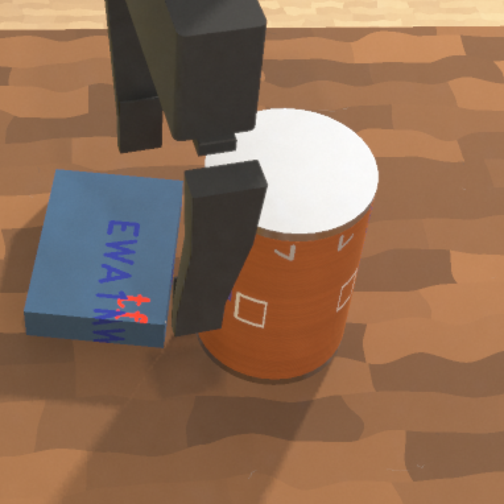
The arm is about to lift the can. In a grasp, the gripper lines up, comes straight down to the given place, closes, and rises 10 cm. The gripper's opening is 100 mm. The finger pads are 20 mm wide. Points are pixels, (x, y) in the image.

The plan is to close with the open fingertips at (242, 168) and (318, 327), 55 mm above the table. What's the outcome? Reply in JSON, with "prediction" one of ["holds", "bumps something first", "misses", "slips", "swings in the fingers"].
{"prediction": "holds"}
